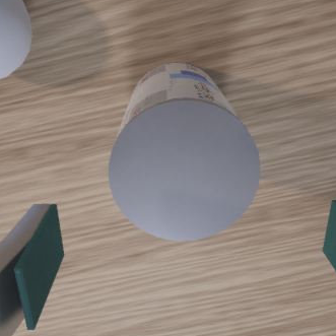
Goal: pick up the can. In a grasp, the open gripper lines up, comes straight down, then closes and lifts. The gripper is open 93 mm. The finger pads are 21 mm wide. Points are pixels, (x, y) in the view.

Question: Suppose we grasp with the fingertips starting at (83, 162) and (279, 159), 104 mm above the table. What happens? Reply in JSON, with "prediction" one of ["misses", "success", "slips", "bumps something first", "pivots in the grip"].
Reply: {"prediction": "success"}
